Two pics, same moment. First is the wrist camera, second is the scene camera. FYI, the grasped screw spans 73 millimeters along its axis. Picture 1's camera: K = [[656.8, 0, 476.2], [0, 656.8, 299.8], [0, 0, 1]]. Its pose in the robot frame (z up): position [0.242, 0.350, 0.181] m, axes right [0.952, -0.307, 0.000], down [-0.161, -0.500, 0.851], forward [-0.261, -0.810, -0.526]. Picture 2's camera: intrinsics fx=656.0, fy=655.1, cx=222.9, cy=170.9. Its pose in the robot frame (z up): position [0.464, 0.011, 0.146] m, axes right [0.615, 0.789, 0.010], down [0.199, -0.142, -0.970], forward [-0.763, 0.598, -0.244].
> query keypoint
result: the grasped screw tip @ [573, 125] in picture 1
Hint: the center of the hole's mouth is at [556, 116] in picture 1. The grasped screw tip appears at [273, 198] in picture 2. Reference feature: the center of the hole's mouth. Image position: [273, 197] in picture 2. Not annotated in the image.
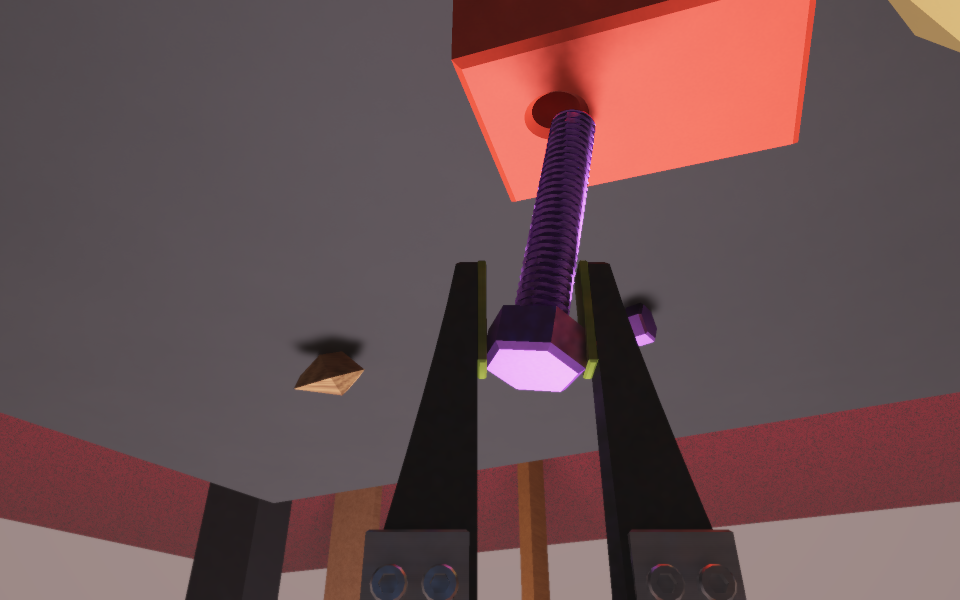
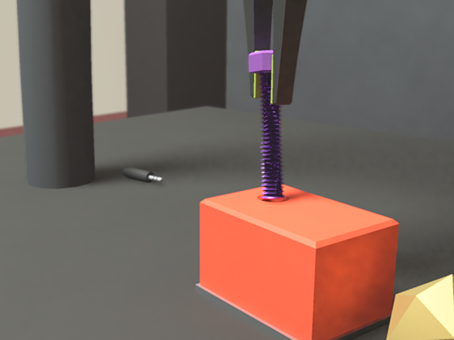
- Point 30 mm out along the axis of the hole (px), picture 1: [564, 206]
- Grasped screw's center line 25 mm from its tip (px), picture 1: [561, 195]
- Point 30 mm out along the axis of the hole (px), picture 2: [274, 140]
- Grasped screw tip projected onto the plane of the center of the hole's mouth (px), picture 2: [273, 200]
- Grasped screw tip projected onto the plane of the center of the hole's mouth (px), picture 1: [573, 122]
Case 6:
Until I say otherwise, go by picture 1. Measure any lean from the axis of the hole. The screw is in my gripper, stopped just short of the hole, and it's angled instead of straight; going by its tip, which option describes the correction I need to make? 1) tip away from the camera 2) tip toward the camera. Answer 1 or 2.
2
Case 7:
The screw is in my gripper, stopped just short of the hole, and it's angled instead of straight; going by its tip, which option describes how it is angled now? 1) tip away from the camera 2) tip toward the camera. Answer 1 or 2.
1
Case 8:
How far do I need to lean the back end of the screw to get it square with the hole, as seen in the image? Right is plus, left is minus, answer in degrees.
11°
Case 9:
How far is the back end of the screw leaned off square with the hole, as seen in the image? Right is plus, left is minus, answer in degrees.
-11°
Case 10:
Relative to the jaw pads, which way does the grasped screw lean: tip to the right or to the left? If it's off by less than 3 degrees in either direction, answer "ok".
Right
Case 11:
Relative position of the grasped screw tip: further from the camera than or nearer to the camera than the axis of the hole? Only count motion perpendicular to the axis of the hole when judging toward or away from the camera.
Further
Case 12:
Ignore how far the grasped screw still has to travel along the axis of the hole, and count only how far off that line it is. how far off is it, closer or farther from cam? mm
farther, 2.9 mm
